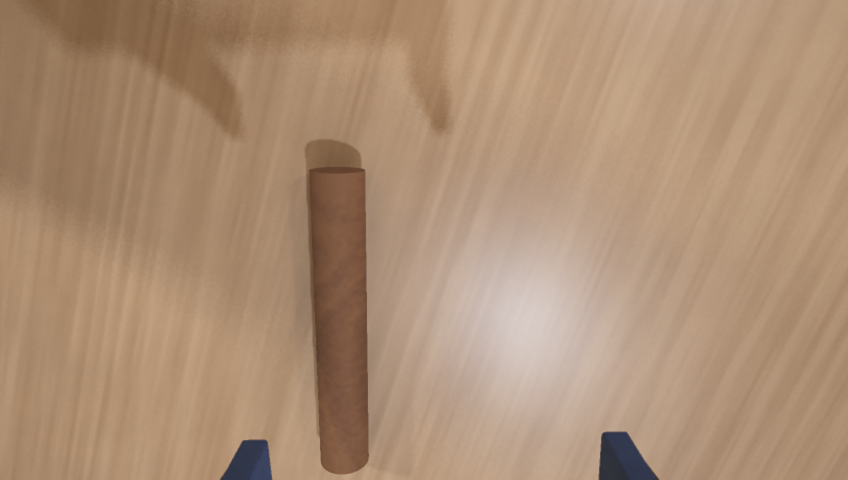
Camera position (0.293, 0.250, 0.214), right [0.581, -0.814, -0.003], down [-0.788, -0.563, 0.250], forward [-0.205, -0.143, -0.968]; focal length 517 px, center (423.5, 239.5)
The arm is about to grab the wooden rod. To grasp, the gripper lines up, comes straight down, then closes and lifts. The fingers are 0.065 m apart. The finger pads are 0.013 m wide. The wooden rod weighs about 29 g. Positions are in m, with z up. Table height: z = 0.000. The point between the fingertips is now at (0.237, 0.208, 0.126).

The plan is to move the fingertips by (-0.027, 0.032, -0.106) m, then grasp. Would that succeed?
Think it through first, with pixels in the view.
Open fingertips: (243, 297) and (405, 293)
Their height above the table: 0.020 m
Way in: clear.
The fingers overlap it by 0.002 m from their tips.
They meet a corner or a slope.
That's too steep for friction to hold.
Answer: No

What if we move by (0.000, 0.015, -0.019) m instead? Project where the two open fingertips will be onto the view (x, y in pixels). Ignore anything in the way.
(238, 382) and (520, 376)
